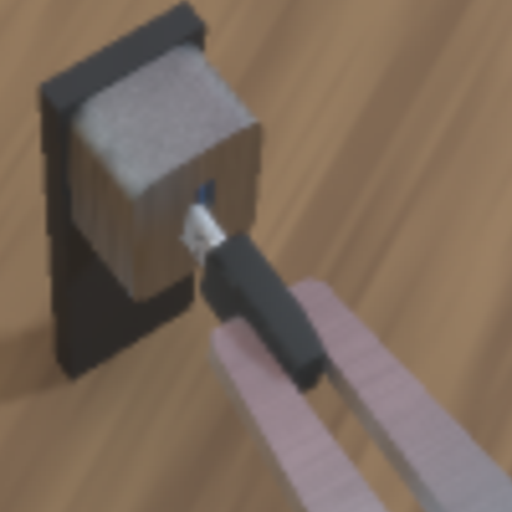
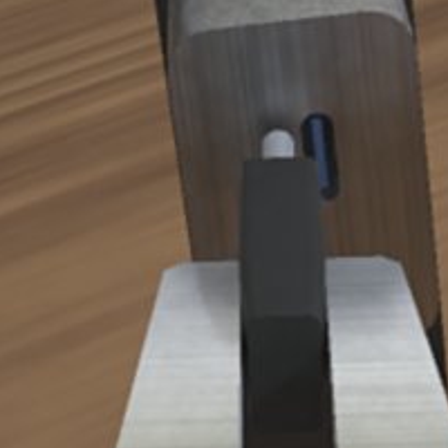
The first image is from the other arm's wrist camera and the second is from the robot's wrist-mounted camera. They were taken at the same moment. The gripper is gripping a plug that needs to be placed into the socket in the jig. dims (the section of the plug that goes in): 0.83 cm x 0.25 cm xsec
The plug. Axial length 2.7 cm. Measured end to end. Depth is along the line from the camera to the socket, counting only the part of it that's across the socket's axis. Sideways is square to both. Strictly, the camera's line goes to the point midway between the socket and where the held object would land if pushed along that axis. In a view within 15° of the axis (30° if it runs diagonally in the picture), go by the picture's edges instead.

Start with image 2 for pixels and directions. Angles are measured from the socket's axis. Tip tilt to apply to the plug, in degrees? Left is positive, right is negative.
+2°
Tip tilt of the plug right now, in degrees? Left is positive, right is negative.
-2°
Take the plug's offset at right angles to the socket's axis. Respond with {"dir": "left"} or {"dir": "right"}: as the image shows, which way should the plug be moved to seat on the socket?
{"dir": "right"}
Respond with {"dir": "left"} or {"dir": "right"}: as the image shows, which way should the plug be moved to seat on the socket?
{"dir": "right"}
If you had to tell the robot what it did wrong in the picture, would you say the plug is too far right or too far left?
I'd say it's too far left.
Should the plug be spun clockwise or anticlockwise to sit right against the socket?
anticlockwise
